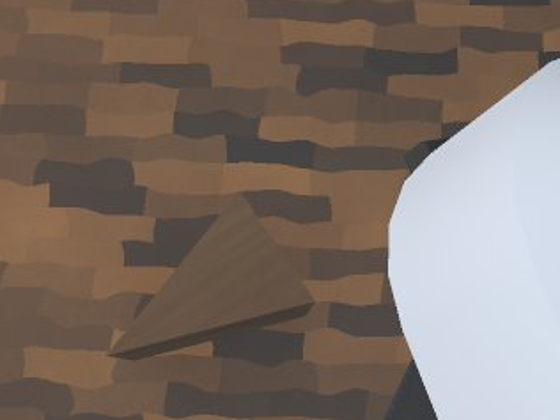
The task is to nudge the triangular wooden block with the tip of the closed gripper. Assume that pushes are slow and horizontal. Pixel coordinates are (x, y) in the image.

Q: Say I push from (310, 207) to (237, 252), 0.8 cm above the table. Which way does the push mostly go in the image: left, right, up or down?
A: left

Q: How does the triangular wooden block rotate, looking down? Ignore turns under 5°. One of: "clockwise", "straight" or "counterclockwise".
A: counterclockwise
